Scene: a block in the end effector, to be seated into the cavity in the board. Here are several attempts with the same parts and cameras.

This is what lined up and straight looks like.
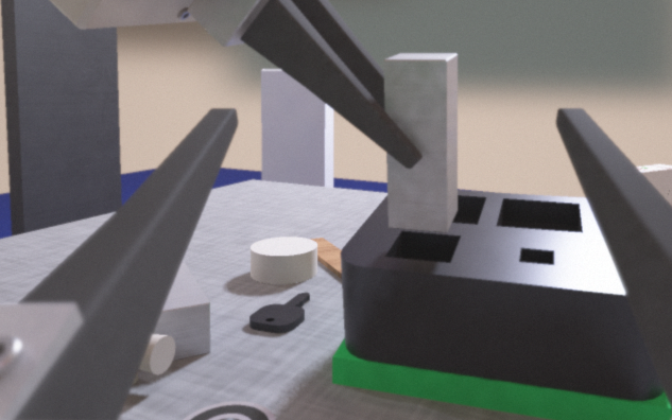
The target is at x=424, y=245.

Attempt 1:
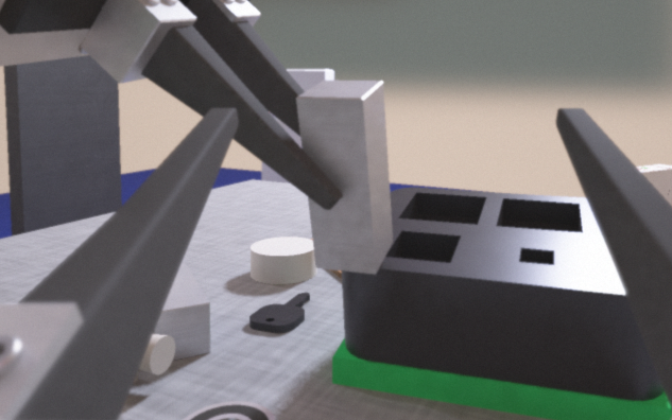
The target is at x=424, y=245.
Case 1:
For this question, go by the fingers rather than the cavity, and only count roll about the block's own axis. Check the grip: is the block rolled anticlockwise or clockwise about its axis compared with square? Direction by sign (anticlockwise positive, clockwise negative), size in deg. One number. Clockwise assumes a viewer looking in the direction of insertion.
0
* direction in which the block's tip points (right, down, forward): [0.05, 0.94, 0.33]
